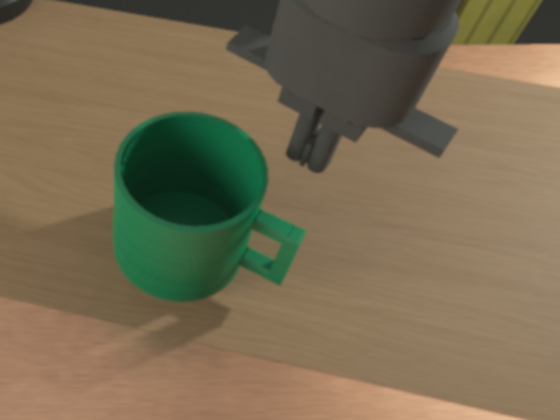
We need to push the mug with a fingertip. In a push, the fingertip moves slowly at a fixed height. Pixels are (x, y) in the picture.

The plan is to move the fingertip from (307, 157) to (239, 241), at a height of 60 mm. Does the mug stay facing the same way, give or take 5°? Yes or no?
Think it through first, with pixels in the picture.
In the picture, it goes mostly down.
The center of mass is at (191, 219). Projected to the push's height, it's at (196, 191).
The push's line passes right of the center of mass.
Pushing down, right of the center of mass, turns it clockwise.
Answer: No
